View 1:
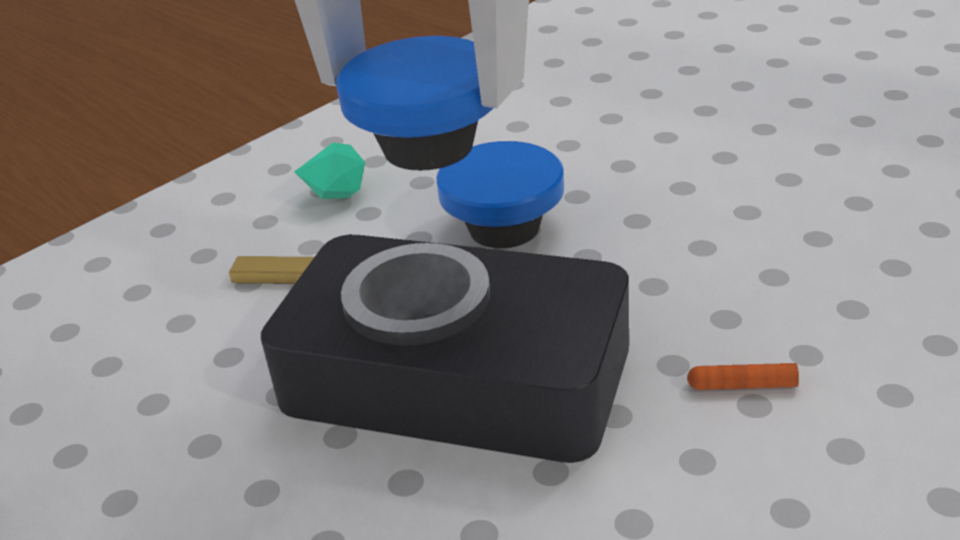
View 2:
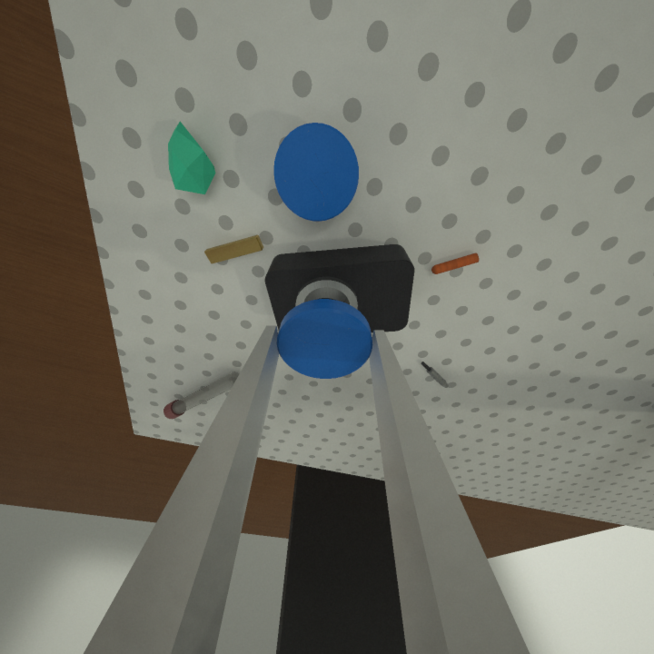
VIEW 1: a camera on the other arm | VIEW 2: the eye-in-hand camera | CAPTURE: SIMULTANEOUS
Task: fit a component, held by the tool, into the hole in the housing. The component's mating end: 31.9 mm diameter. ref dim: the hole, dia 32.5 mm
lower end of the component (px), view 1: (428, 147)
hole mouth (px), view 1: (414, 285)
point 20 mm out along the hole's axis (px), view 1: (406, 227)
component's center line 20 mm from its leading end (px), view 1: (420, 83)
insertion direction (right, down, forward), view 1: [0.08, 0.81, 0.58]
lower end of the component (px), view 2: (325, 317)
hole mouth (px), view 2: (326, 307)
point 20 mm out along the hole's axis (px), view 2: (325, 325)
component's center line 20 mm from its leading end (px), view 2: (324, 342)
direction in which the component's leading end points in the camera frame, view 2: [0.02, -0.63, 0.78]
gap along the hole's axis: 35.6 mm
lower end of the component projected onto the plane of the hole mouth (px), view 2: (327, 284)
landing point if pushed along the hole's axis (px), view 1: (441, 251)

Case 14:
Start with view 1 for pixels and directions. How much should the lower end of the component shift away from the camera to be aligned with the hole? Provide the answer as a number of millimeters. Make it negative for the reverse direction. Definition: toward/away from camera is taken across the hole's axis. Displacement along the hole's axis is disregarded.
-15.4

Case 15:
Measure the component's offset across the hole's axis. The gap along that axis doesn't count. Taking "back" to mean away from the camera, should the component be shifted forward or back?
forward

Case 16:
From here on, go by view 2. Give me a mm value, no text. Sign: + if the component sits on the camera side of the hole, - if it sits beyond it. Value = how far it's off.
18.0
